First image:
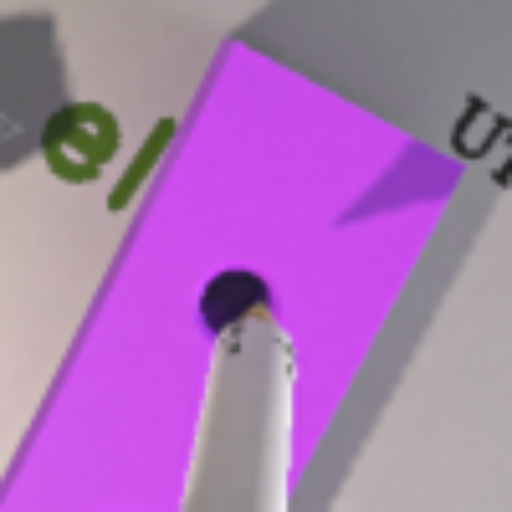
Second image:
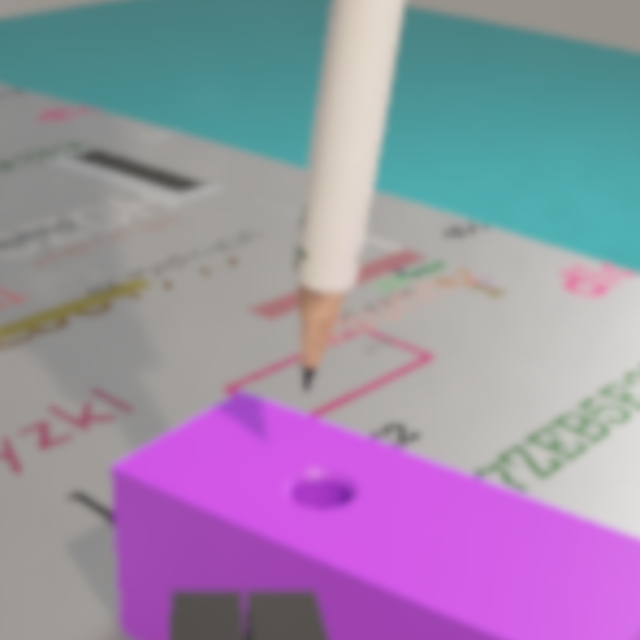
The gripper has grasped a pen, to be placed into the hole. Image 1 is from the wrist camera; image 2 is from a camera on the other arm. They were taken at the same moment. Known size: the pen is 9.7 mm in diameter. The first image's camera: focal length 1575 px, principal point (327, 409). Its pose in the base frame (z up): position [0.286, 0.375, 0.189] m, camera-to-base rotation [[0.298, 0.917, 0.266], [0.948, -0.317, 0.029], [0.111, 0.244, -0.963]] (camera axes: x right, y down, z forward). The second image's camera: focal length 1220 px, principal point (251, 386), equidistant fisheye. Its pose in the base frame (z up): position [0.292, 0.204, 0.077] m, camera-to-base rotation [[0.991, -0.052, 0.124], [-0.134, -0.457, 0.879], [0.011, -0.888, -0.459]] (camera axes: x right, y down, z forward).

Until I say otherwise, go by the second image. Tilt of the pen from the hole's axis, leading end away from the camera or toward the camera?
Away

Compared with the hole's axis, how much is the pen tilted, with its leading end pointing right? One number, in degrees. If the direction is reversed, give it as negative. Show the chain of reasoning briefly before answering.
Leading end at (305, 390)
50 mm back along its center line: (351, 104)
If it were straight, that would be at (315, 88)
The difference has a component of 36.6 px right
At about 6.92 px/mm, that's 36.6 / 6.92 = 5.3 mm
Its tail end leans asin(5.3 / 50) = 6° that way, so its leading end points left
Answer: -6

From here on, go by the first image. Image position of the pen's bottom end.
(261, 303)

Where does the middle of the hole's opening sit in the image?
(237, 306)

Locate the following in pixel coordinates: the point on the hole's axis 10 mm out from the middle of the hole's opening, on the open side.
(241, 319)

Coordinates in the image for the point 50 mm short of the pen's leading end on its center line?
(241, 449)

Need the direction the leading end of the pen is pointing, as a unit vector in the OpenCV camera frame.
[0.00, -0.36, 0.93]

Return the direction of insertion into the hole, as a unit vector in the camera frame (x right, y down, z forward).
[-0.11, -0.24, 0.96]

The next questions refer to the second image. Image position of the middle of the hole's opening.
(321, 488)

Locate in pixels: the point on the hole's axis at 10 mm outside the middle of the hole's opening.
(323, 437)

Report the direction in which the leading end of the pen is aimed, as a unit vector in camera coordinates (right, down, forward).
[-0.11, 0.82, 0.57]

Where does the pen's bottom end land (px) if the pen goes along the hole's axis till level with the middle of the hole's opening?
(302, 480)

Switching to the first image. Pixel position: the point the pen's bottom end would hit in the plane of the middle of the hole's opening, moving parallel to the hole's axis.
(252, 281)

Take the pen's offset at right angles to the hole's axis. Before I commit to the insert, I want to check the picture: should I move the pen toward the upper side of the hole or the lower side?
Move it toward the lower side in the picture.
